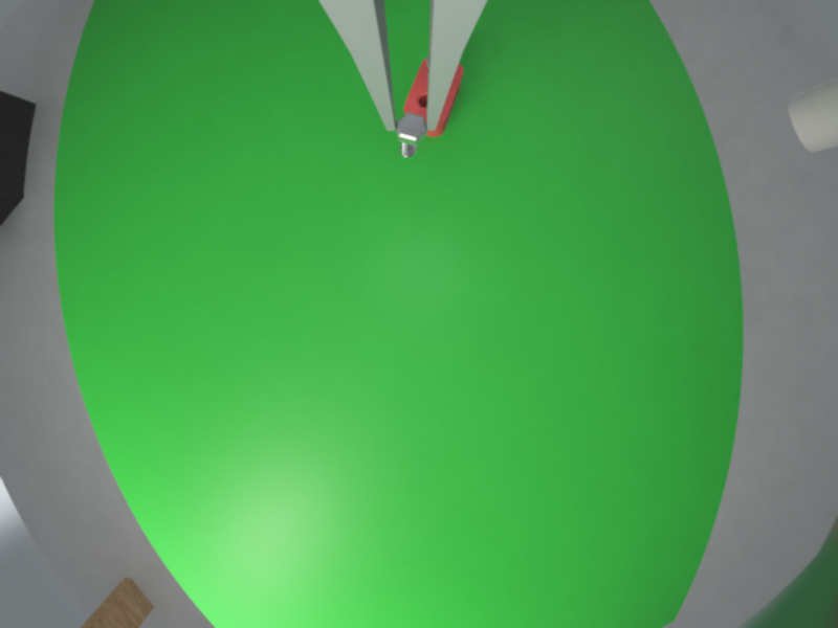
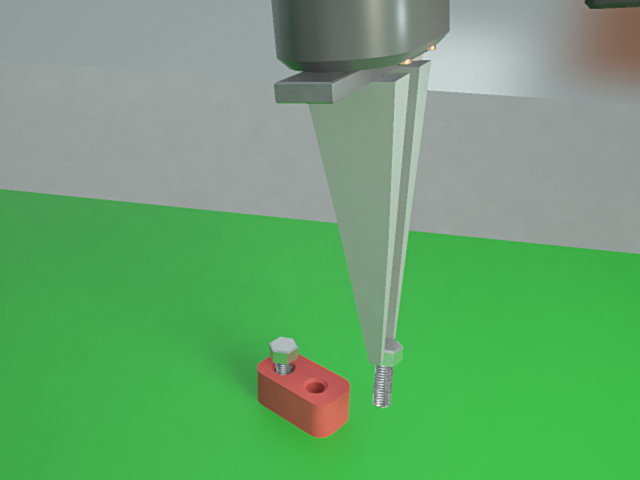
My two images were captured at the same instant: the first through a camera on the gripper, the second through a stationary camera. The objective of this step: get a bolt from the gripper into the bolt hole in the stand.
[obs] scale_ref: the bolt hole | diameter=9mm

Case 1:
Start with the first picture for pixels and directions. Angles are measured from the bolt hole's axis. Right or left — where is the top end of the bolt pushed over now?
It is pushed over to the right.

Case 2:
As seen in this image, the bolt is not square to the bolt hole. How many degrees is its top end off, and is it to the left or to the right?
5 degrees, to the right

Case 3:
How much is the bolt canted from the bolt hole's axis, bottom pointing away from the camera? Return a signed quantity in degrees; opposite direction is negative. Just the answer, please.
-1

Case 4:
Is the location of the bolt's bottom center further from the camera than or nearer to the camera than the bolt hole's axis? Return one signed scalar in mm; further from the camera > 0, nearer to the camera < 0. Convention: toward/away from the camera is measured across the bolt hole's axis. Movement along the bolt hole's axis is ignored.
-35.1

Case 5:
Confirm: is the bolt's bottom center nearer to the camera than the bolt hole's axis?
Yes
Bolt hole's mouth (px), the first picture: [427, 100]
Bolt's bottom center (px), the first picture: [408, 150]
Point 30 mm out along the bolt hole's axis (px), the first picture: [428, 71]
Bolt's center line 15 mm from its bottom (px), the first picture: [409, 138]
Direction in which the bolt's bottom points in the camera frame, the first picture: [-0.08, -0.09, 0.99]
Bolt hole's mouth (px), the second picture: [315, 385]
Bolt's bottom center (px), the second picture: [381, 403]
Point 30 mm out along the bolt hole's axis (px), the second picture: [317, 332]
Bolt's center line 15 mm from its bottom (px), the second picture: [383, 373]
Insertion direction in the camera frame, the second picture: [-0.03, 0.90, 0.43]
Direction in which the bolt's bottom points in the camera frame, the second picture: [-0.04, 0.94, 0.34]
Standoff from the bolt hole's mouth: 9.0 mm
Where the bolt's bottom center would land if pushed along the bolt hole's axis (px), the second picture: [380, 419]
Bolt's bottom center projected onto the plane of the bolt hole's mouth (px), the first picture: [408, 156]

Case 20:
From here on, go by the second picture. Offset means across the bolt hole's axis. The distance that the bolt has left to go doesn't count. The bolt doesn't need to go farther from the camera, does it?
Yes, it does.

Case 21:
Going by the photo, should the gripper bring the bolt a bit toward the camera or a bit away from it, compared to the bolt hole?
A bit away from the camera, 20.5 mm.
